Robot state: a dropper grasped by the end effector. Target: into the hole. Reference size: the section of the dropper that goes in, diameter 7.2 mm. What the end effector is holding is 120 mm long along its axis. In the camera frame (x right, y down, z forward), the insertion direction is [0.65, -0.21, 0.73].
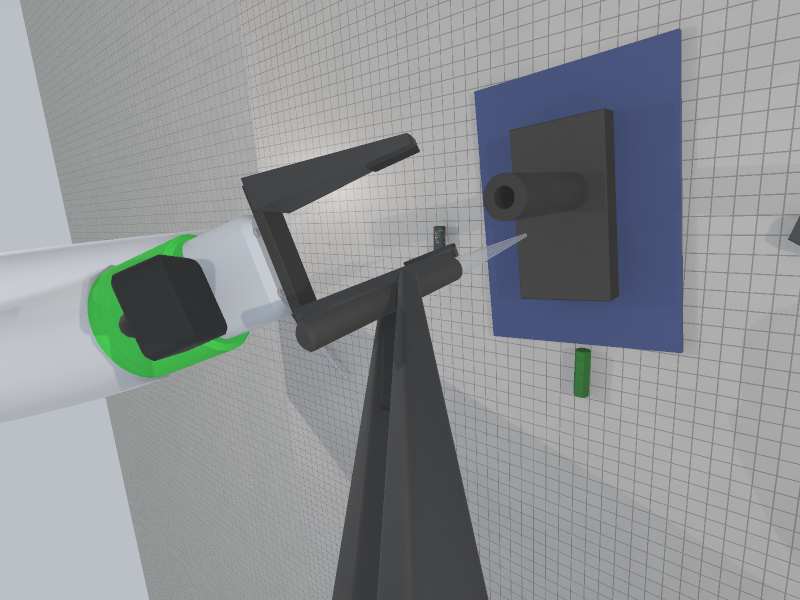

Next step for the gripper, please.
Tilt the dropper's tail end 7 deg toward the top of the picture and 4 deg toward the viewer, pivoting on its tip. Shift the dropper 18.0 mm toward the top of the picture and 11.9 mm away from the viewer. Then slide it straight in.
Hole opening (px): x=504, y=197
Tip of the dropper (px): x=525, y=235
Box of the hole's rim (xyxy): [493, 185, 514, 209]
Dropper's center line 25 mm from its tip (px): x=495, y=249
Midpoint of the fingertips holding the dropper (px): x=396, y=288
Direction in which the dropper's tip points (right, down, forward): [0.67, -0.32, 0.67]

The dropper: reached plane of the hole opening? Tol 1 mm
No
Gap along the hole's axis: 6.7 mm
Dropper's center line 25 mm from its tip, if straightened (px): x=497, y=241
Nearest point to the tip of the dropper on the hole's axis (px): x=496, y=198
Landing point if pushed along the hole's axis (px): x=532, y=233
